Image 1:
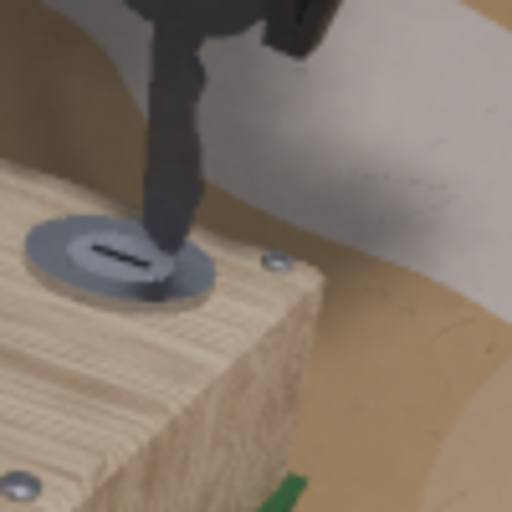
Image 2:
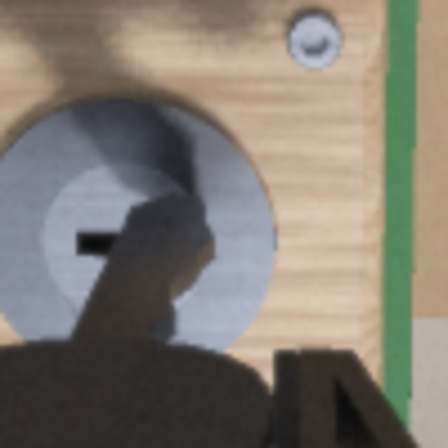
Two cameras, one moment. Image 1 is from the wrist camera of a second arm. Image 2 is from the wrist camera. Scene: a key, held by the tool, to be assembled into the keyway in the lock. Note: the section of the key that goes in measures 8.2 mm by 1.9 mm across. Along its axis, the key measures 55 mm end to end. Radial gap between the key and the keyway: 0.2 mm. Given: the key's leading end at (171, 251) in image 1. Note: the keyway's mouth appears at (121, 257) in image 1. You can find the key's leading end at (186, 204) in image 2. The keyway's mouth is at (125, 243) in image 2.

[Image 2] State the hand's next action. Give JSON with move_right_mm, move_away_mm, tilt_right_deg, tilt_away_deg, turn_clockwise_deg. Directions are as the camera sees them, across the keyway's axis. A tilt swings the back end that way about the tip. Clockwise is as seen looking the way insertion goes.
{"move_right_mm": -3.8, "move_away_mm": 5.4, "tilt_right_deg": 2, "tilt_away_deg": -5, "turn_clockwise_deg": 0}
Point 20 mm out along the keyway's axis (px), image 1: (142, 114)
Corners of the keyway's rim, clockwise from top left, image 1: (87, 249), (95, 244), (154, 264), (147, 270)
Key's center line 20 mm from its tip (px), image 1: (180, 109)
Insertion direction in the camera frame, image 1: [-0.23, 0.81, 0.55]
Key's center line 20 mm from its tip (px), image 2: (146, 298)
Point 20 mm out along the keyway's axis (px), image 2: (97, 324)
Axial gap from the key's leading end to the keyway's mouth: 1 mm
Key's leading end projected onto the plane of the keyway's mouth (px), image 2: (187, 199)
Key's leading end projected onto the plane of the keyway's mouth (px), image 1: (170, 260)
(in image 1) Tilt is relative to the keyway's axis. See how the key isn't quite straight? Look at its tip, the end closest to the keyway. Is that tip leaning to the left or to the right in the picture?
Right
